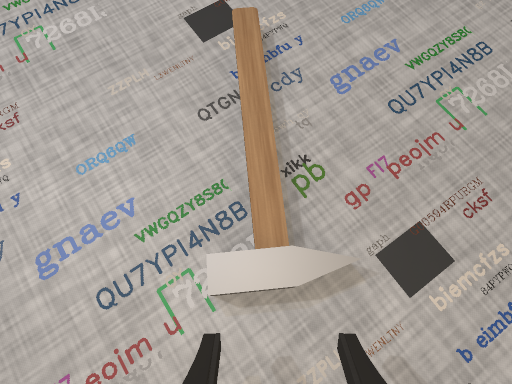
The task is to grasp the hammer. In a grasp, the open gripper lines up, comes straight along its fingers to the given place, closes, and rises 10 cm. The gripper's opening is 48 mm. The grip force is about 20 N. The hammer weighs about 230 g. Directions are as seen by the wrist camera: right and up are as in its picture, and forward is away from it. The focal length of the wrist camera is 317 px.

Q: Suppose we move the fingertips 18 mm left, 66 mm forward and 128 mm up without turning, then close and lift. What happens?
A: The fingers miss it, and close on air.

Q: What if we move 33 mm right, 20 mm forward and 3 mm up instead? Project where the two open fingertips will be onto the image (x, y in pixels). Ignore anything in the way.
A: (295, 314) and (396, 314)

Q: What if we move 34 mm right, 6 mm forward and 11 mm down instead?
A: (301, 360) and (413, 360)

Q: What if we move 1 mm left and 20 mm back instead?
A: (212, 367) and (351, 367)
